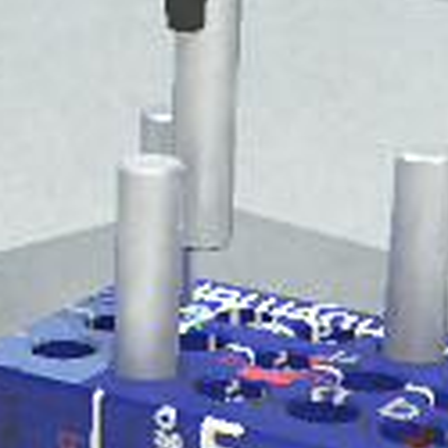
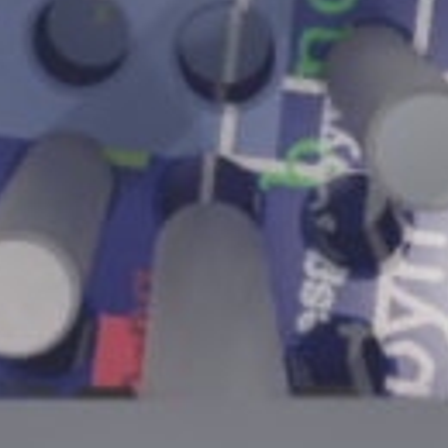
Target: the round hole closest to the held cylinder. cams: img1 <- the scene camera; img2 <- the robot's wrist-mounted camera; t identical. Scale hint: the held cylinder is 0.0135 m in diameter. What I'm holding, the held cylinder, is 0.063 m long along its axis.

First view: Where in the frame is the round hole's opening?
(196, 338)

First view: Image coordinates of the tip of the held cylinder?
(199, 243)

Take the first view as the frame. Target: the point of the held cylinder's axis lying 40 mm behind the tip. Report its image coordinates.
(206, 56)

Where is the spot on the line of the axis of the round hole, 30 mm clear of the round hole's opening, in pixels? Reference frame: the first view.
(201, 205)

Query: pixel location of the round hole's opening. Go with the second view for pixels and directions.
(209, 204)

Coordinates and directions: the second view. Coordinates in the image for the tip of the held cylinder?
(210, 254)

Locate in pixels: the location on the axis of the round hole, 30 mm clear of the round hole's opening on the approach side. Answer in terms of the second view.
(210, 277)

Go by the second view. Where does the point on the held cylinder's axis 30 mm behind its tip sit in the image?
(212, 351)

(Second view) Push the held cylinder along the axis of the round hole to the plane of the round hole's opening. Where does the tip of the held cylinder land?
(209, 204)

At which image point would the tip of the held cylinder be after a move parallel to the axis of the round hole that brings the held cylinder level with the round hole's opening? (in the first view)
(196, 338)
